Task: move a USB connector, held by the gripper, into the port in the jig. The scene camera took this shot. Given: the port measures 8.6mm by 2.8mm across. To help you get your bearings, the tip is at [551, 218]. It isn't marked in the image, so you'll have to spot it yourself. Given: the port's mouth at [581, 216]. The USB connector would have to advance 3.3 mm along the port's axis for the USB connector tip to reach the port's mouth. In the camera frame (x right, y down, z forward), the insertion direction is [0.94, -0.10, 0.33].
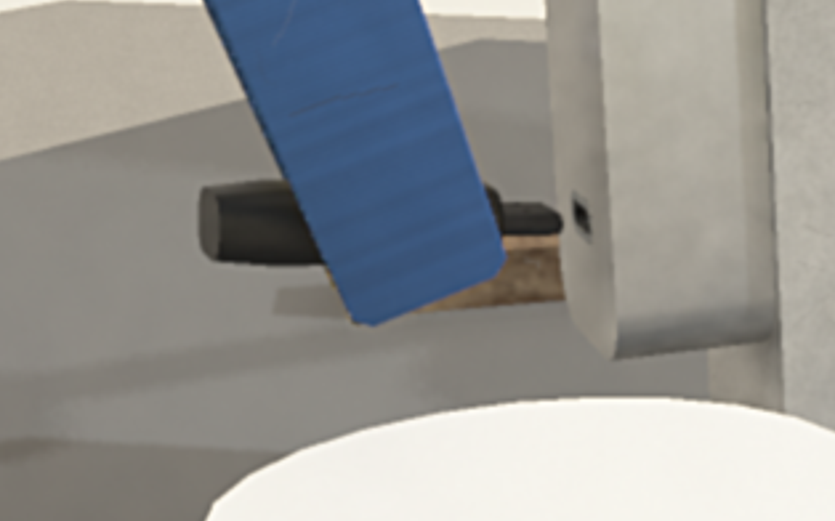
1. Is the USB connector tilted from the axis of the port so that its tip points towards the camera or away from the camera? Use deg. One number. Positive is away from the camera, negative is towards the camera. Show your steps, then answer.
If it were straight, the USB connector would be seen about 80° from end-on
It's seen about 71° from end-on
Its rear end leans 80 - 71 = 9° towards the camera, so its tip points away from the camera
=> +9

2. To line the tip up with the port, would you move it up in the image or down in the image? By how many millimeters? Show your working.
Tip at [551, 218], port at [581, 216]
Gap along the axis ≈ 3.3 mm
Pushed straight in, it lands at [581, 215]
Its miss has a component of 1.3 px up in the image
Scale that way ≈ 9.36 px/mm
Offset = 1.3 / 9.36 = 0.1 mm
=> 0.1 mm down

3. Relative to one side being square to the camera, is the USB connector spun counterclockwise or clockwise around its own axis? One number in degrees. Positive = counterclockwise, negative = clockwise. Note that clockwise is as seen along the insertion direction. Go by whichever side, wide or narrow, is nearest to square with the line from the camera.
-12

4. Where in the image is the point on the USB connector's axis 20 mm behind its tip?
[364, 221]

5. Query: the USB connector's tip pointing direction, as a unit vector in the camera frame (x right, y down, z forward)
[0.88, -0.01, 0.47]

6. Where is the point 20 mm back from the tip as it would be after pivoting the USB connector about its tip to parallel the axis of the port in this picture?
[360, 238]
